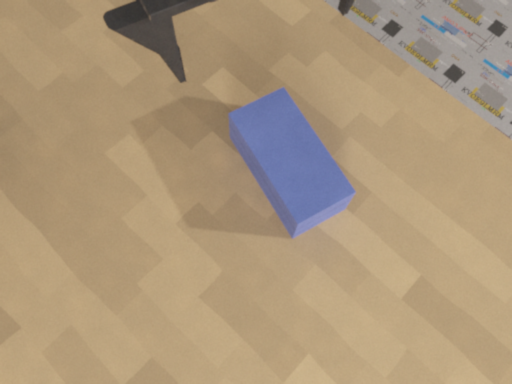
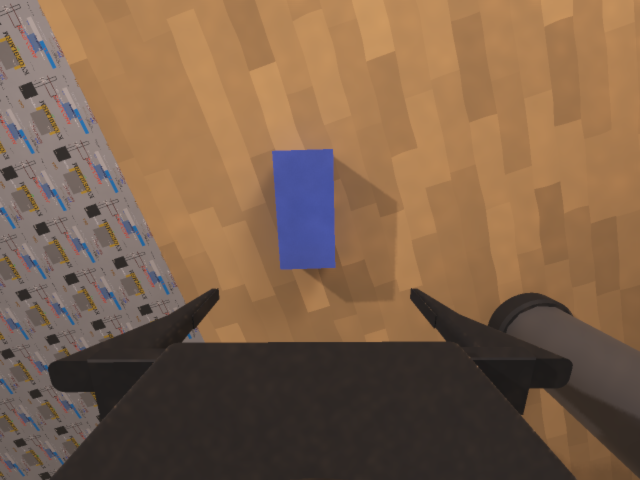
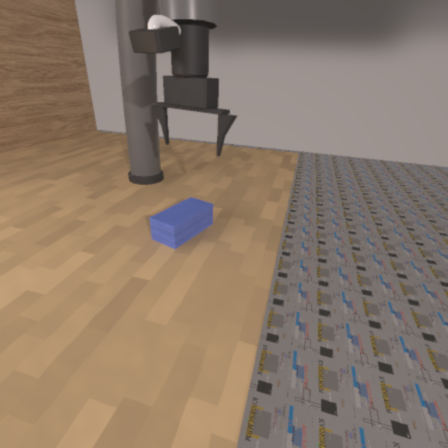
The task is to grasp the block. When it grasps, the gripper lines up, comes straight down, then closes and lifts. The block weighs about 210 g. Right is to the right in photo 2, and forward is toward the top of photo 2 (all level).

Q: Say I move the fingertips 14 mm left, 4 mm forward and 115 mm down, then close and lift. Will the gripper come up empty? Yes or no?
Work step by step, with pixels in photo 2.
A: Open fingertips: [247, 240] and [355, 241]
Their height above the table: 23 mm
Way in: clear.
The fingers overlap it by 19 mm from their tips.
Width at the pads: 52 mm
Once gripped, the pads press on it head-on.
Weight: about 210 g
Center of mass: [306, 209], 31 mm horizontally from the middle of where it's gripped
The pads can hold that.
Answer: No

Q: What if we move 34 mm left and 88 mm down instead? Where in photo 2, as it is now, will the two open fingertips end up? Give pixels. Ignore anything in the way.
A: [217, 251] and [337, 251]

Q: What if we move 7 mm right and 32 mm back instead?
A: [236, 343] and [418, 342]

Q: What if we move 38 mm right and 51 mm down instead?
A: [293, 264] and [434, 264]

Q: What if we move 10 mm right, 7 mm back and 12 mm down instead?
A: [243, 296] and [417, 296]
